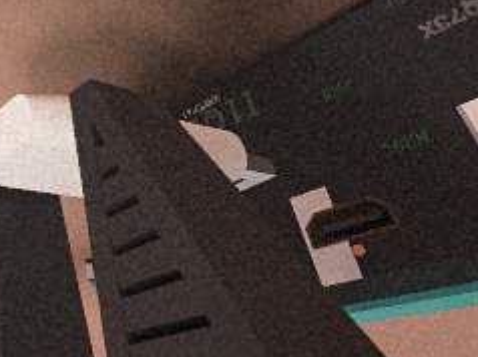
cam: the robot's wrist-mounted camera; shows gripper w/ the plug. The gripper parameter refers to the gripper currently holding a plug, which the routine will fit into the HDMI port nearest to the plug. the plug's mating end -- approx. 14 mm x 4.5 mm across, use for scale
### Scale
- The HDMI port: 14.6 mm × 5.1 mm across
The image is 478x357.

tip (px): (235, 179)
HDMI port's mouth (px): (347, 221)
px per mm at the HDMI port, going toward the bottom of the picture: 5.3
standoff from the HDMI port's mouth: 31.7 mm
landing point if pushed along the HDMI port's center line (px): (360, 210)
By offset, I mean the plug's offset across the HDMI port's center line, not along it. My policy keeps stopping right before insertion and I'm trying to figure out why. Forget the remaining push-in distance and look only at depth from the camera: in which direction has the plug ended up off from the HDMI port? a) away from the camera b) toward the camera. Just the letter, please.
b
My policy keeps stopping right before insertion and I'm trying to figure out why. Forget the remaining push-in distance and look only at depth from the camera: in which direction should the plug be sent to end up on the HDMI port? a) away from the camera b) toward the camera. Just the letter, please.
a
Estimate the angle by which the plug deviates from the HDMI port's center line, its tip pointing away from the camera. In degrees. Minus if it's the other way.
2
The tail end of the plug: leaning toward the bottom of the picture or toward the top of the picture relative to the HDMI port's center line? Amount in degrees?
3° down
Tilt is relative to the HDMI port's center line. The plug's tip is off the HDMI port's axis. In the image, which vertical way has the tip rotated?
Up
